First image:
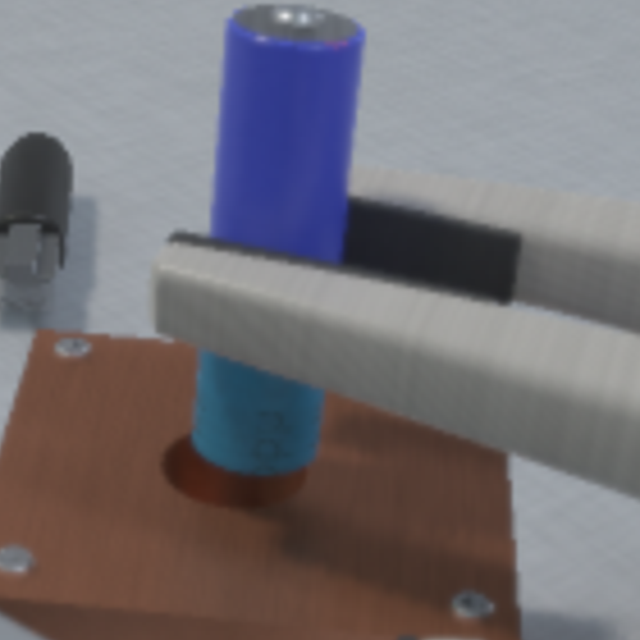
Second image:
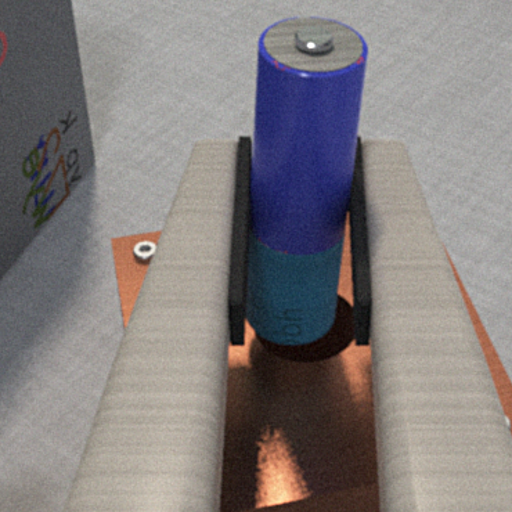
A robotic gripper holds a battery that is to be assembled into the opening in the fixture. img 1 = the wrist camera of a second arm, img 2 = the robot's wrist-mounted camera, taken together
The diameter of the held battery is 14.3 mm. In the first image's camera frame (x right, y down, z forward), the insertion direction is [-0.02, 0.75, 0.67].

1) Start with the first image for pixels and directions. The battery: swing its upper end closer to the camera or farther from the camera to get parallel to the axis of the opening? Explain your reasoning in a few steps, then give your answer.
Tip at (255, 445)
50 mm back along its center line: (296, 22)
If it were straight, that would be at (287, 32)
The difference has a component of 11.3 px farther from the camera
At about 3.43 px/mm, that's 11.3 / 3.43 = 3.3 mm
Its upper end leans asin(3.3 / 50) = 4° that way, so its tip points closer to the camera
Answer: closer

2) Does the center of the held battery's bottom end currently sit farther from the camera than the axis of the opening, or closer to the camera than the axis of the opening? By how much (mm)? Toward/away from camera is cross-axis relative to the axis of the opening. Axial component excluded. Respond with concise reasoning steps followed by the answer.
The first image: tip at (255, 445), opening at (234, 466)
The second image: tip at (289, 312), opening at (305, 322)
Let g be the gap along the axis, d the offset away from the first image's camera, and s the offset to the right in the first image
s ≈ 2.2 mm
In the first image it looks 2.6 mm out along the axis: 0.83 g + 0.56 d = 2.6
In the second image it looks -2.6 mm across the axis (right is positive): 0.97 d + 0.26 s = -2.6
Solving: g = 5.3 mm, d = -3.3 mm
Answer: 3.3 mm closer

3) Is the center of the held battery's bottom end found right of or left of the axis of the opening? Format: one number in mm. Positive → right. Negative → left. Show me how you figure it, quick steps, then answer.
Tip at (255, 445), opening at (234, 466)
Gap along the axis ≈ 5.3 mm
Pushed straight in, it lands at (251, 484)
Its miss has a component of 18.6 px right
Scale that way ≈ 8.65 px/mm
Offset = 18.6 / 8.65 = 2.2 mm
Answer: 2.2

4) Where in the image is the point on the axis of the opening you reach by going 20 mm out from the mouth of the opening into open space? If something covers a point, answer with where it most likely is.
(245, 317)

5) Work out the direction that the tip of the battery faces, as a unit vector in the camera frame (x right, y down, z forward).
[-0.04, 0.79, 0.62]

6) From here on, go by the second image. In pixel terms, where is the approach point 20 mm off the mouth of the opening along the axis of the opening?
(306, 231)

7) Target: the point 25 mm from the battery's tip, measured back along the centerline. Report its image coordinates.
(300, 191)

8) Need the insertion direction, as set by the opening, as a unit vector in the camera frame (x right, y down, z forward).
[0.00, 0.77, 0.64]

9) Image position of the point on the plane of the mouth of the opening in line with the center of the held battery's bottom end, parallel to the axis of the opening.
(289, 335)

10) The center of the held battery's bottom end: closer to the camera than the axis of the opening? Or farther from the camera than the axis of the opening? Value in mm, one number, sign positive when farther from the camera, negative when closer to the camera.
-2.9

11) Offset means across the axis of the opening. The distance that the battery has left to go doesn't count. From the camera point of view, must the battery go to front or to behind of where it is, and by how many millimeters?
To behind, 2.9 mm

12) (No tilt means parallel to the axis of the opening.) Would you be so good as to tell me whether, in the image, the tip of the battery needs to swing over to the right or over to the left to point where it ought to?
It needs to swing 4° over to the right.

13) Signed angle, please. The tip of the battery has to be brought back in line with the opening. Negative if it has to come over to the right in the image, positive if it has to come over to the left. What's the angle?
-4°
